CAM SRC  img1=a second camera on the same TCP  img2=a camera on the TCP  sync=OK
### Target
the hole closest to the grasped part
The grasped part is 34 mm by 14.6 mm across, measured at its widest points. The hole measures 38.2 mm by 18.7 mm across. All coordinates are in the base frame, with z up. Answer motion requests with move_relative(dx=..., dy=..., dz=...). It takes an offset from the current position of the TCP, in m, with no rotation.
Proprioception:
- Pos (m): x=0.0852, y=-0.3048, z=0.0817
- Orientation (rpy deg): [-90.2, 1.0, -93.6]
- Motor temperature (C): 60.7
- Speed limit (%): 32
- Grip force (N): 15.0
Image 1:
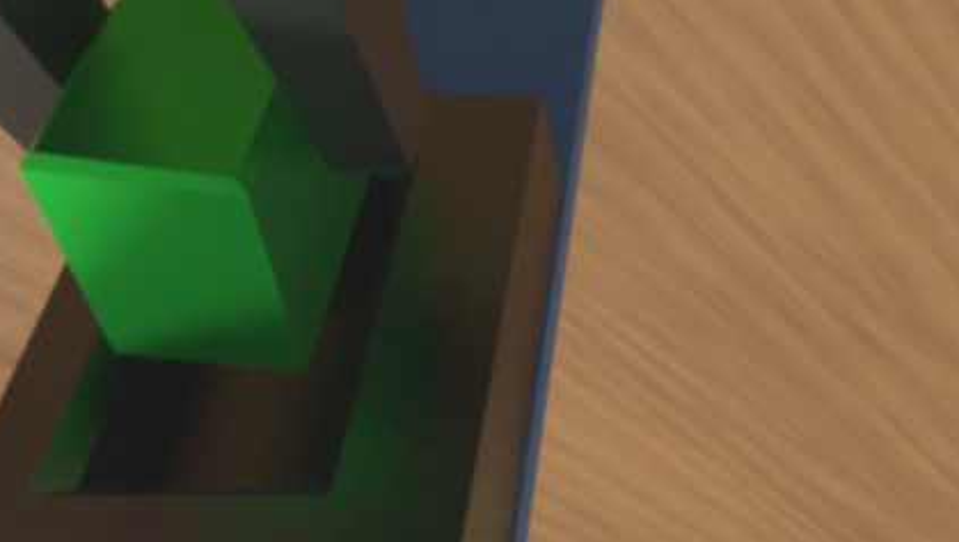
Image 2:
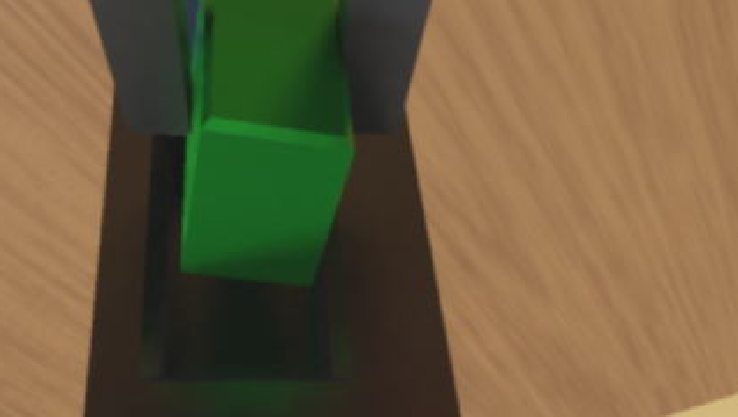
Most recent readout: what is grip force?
15.0 N
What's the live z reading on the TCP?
0.0817
